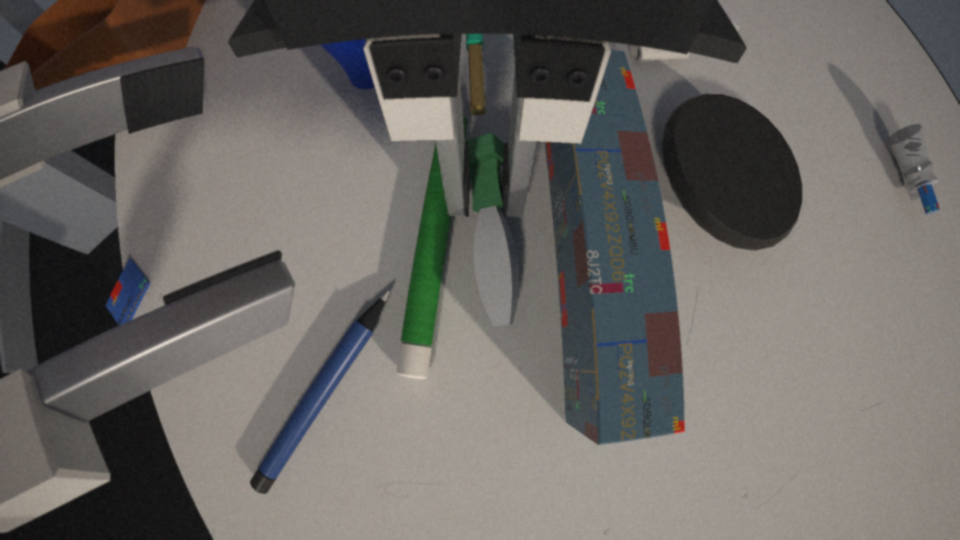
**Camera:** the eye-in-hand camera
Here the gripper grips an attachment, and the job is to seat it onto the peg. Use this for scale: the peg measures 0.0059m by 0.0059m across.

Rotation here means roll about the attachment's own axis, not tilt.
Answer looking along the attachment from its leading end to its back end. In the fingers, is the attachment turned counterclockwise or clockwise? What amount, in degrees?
Clockwise, 24°
